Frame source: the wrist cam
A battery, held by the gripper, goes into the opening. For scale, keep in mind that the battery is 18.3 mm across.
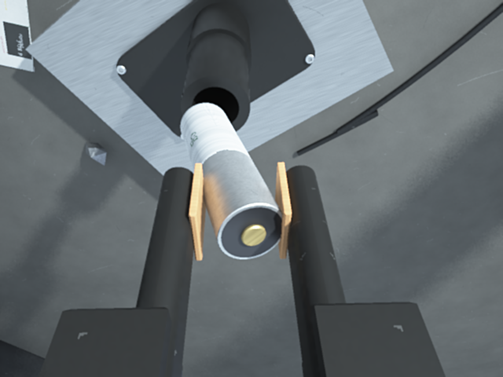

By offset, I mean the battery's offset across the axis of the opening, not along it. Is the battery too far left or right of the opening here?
left
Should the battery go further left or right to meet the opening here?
right
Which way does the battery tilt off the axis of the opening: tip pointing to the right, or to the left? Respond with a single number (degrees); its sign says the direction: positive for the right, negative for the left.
-14
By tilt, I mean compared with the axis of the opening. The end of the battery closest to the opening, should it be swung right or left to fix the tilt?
It should be swung right.
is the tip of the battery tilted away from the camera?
yes
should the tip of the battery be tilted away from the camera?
no
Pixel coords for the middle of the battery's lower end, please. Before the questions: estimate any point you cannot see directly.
(204, 125)
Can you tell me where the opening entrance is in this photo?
(215, 108)
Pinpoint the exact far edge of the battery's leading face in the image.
(203, 146)
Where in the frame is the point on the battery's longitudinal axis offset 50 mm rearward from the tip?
(237, 199)
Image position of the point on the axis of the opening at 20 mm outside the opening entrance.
(213, 136)
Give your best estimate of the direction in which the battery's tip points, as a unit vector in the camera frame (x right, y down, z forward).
[-0.28, -0.55, 0.79]
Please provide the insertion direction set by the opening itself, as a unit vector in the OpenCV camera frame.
[-0.03, -0.67, 0.74]
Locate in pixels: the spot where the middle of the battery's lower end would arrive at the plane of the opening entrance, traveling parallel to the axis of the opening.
(205, 107)
